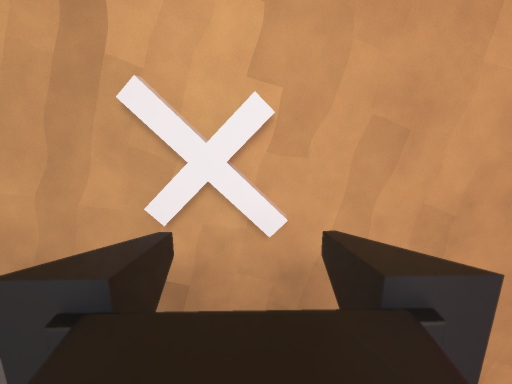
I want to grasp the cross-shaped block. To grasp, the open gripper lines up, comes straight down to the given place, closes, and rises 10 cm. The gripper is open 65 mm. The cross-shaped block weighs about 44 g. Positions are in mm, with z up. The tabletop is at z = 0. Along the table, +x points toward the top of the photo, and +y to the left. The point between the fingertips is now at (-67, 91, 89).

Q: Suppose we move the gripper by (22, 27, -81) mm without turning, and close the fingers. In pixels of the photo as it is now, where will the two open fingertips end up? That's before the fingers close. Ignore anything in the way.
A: (158, 161) and (255, 161)

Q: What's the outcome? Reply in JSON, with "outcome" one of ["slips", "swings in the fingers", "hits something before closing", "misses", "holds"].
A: {"outcome": "holds"}
